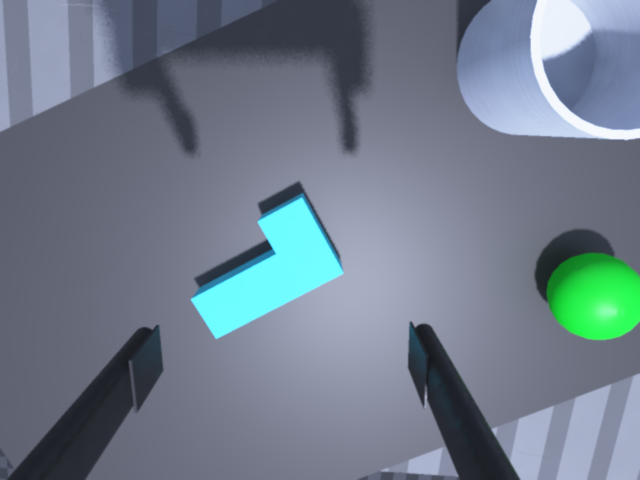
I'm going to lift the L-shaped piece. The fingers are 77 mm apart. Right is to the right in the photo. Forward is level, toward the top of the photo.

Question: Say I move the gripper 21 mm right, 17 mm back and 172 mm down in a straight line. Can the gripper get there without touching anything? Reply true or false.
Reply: false
